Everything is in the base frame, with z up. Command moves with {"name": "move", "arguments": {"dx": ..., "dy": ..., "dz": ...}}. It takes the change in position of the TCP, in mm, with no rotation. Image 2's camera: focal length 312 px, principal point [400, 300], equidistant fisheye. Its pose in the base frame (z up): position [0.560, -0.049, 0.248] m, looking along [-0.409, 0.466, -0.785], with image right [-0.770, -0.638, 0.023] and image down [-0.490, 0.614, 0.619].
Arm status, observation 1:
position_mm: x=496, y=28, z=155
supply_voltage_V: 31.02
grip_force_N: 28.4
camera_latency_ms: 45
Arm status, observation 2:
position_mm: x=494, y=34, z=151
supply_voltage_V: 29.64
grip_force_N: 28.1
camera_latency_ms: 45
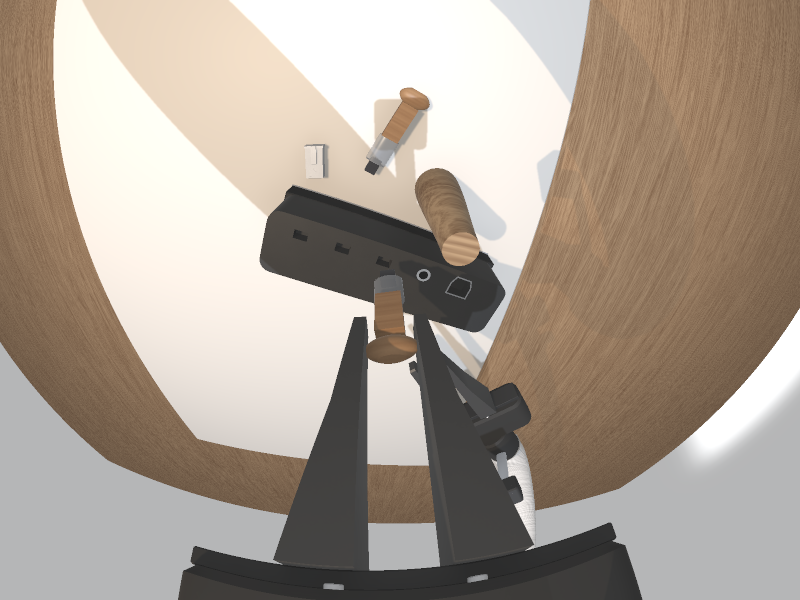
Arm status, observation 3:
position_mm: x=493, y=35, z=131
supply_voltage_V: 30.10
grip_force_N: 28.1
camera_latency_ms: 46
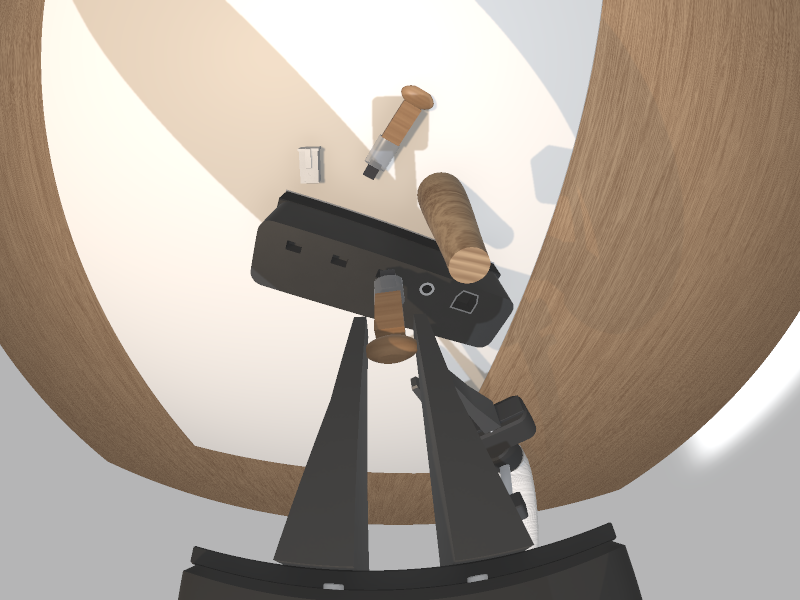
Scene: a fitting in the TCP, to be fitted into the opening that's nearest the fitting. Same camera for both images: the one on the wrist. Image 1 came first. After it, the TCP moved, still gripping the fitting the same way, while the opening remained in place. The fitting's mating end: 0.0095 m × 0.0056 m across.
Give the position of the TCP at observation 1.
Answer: x=496, y=28, z=155
